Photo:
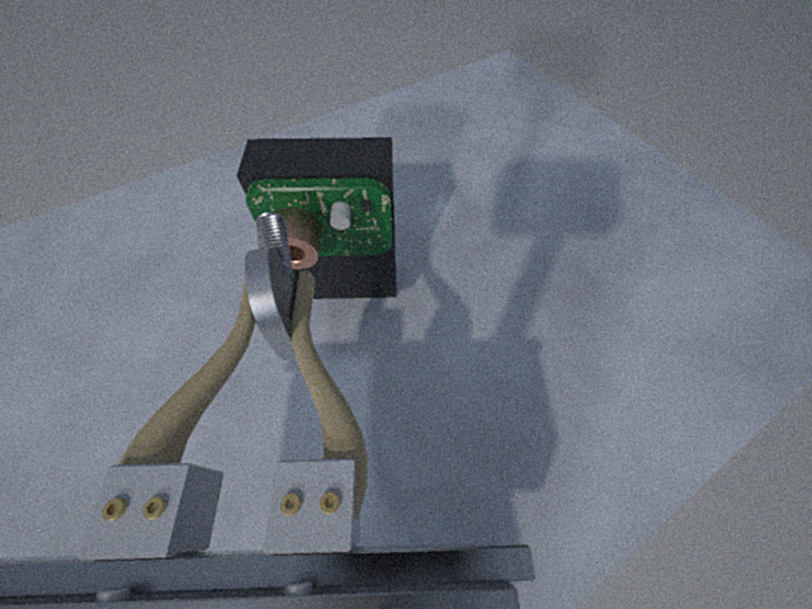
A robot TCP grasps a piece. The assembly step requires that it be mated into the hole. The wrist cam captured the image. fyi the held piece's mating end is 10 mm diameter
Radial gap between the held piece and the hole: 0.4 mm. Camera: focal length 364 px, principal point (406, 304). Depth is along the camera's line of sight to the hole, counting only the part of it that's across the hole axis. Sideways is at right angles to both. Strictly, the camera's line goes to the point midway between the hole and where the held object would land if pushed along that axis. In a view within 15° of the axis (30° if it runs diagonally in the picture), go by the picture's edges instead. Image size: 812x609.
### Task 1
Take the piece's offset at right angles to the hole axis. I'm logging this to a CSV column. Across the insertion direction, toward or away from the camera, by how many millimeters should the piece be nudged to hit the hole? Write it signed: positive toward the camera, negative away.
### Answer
-24
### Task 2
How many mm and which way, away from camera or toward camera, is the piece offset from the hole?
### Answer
24 mm toward the camera.
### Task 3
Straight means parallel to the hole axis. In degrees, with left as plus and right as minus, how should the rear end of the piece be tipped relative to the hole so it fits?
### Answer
+12.0°
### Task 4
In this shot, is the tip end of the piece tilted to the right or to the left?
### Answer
It's tilted to the left.
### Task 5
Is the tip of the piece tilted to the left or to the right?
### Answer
The tip is tilted to the left.
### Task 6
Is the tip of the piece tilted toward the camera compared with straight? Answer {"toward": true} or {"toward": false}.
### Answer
{"toward": false}
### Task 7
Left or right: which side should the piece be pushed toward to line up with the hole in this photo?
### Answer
right
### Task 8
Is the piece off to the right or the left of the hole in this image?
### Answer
The left
